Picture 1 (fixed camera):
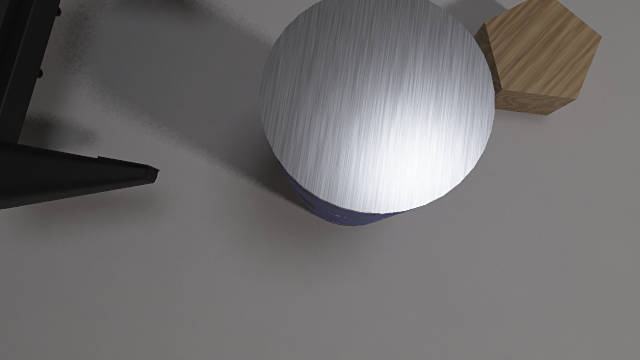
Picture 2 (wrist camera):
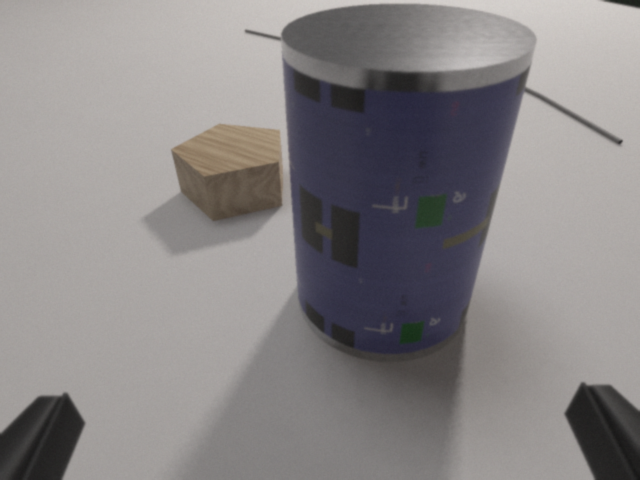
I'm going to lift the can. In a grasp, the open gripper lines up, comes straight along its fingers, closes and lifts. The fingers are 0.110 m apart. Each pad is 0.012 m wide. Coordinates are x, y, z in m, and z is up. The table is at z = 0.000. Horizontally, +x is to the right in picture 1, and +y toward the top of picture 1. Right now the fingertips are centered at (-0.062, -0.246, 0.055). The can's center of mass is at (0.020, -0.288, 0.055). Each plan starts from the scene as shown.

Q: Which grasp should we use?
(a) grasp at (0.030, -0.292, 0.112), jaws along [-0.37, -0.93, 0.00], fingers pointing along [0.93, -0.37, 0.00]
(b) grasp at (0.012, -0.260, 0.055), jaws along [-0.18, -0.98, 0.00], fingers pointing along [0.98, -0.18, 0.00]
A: (a)

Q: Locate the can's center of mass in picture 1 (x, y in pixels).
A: (359, 139)
